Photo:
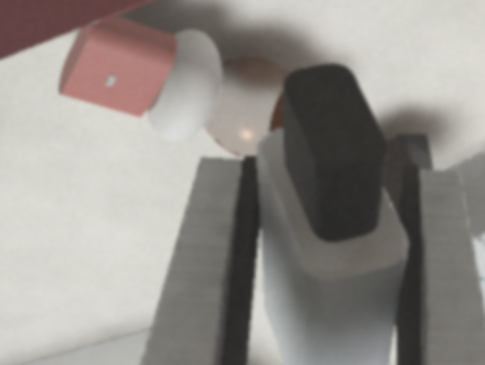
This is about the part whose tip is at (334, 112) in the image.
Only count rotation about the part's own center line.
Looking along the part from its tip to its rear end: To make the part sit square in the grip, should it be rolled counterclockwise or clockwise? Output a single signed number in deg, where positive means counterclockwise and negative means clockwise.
-21
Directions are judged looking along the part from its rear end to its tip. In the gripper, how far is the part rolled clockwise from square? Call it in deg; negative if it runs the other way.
21
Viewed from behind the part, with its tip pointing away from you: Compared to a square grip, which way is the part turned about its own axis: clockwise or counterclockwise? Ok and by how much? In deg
Clockwise, 21 deg
